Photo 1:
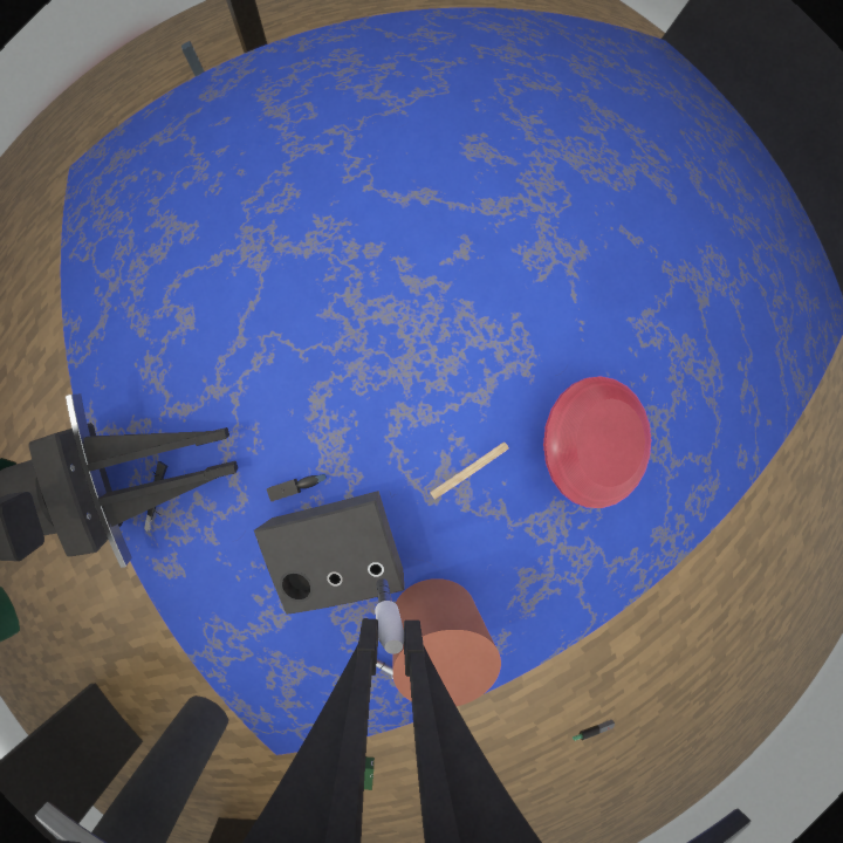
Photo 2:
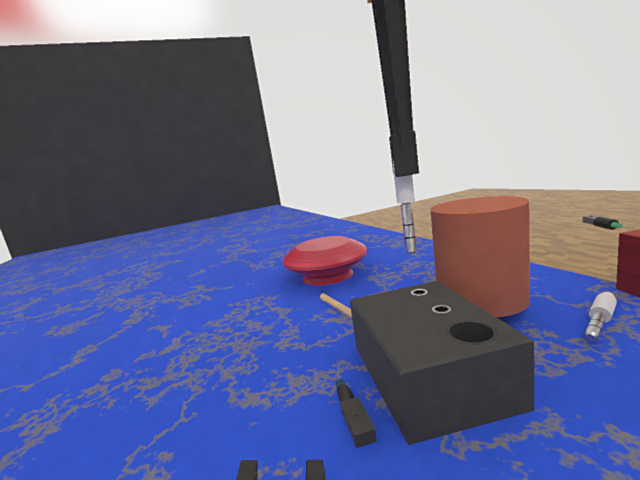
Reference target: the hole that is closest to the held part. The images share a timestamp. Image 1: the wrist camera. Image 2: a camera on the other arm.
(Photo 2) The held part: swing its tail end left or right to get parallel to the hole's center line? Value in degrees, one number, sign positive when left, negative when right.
-0.6
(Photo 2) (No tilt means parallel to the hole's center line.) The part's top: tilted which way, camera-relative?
Away from the camera.
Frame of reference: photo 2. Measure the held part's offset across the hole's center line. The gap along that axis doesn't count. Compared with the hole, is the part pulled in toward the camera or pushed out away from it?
Pushed out
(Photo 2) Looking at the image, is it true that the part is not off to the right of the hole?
Yes
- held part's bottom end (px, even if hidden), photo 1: (382, 583)
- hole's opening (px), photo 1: (375, 569)
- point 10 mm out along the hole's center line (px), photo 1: (374, 576)
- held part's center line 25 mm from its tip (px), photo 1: (385, 605)
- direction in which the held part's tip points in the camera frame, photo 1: [-0.17, 0.03, 0.98]
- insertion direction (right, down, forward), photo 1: [-0.07, 0.03, 1.00]
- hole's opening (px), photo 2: (419, 292)
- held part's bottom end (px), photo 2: (411, 252)
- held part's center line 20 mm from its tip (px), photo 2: (407, 219)
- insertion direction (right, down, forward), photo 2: [0.16, 0.96, 0.23]
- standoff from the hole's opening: 23.7 mm
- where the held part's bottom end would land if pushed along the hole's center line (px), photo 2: (414, 289)
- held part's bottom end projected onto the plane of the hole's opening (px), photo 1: (383, 566)
